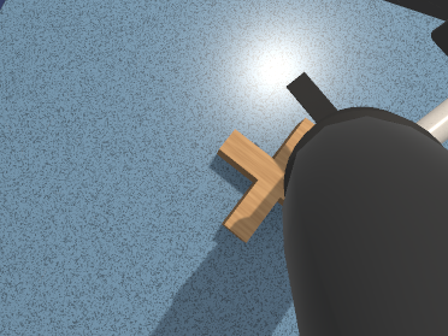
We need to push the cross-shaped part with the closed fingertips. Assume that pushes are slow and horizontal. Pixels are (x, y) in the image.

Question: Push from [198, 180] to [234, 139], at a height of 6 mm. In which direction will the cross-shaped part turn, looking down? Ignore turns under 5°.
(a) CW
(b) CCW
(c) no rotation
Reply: a
